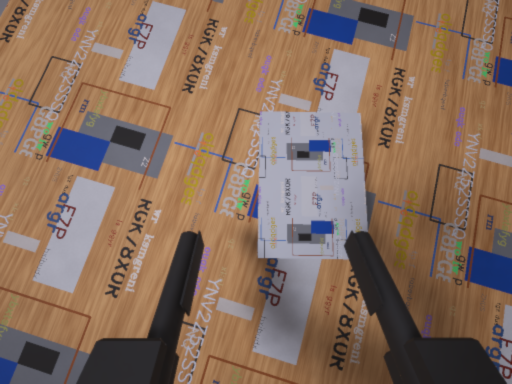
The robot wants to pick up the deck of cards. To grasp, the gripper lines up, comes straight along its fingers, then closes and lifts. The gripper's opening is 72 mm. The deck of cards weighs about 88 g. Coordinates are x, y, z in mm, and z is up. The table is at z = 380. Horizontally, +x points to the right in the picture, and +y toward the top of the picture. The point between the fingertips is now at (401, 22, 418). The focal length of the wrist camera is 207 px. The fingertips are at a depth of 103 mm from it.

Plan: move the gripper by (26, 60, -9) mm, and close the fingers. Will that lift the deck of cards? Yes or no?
No
